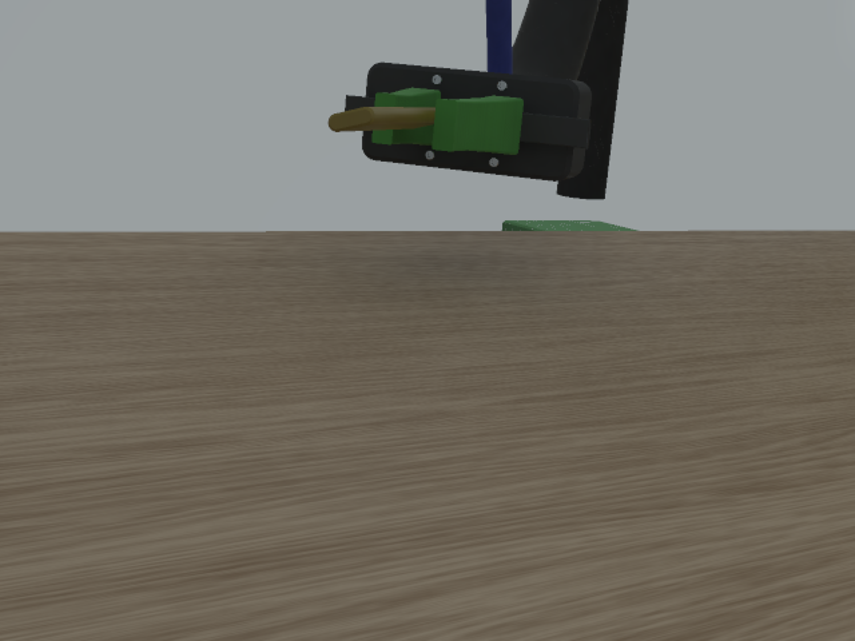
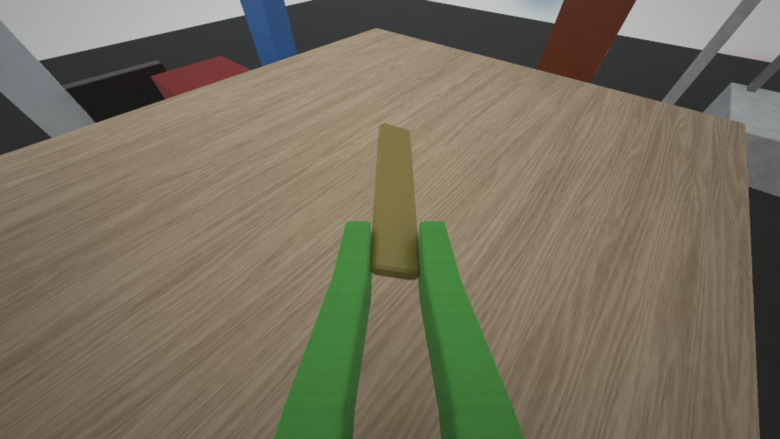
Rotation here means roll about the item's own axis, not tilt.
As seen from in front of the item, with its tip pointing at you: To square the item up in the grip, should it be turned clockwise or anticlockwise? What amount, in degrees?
17° clockwise
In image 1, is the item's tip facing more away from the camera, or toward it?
toward
